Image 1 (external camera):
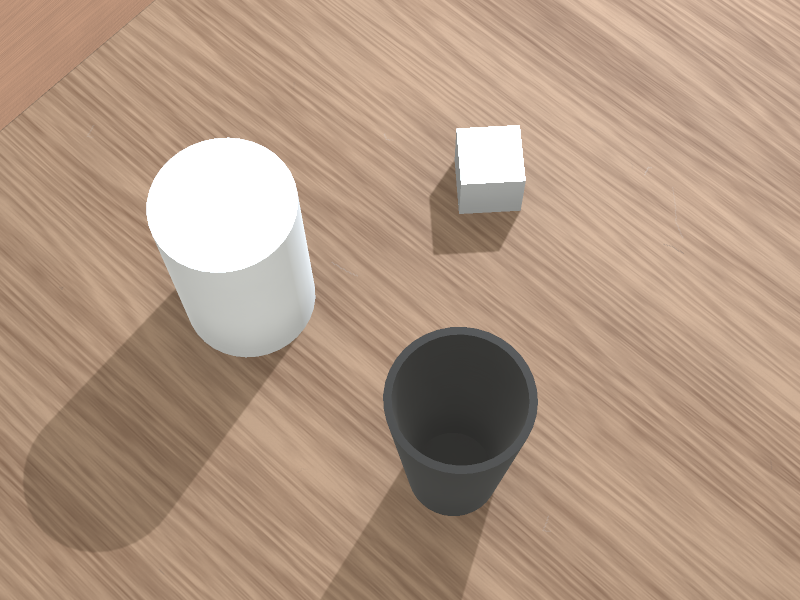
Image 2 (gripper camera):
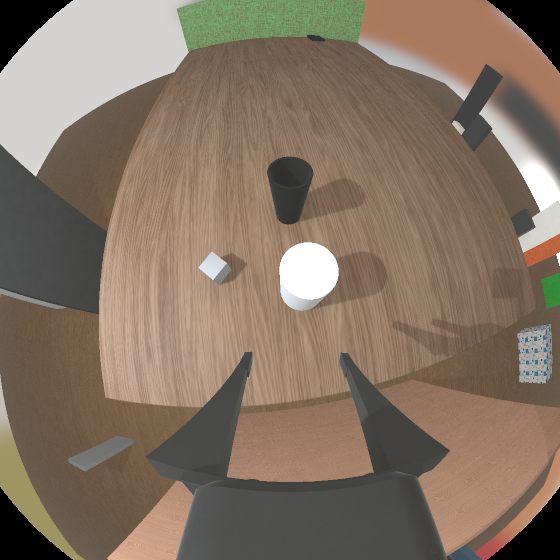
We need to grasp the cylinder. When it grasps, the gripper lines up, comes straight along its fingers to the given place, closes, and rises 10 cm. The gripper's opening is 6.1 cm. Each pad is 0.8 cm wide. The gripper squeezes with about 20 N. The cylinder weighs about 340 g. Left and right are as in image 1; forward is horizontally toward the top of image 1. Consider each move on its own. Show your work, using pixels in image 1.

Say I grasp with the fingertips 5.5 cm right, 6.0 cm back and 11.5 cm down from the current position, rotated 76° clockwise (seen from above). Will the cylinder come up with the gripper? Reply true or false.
Open fingertips: (216, 165) and (314, 233)
Their height above the table: 7.0 cm
Way in: clear.
The fingers overlap it by 2.4 cm from their tips.
They meet a corner or a slope.
That's too steep for friction to hold.
Answer: false

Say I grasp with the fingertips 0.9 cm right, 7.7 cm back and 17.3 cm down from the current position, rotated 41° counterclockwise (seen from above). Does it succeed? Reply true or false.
Open fingertips: (172, 334) and (200, 227)
Their height above the table: 1.3 cm
Way in: clear.
The fingers overlap it by 1.1 cm from their tips.
They only catch its edge, so the first finger pushes it aside.
Answer: false
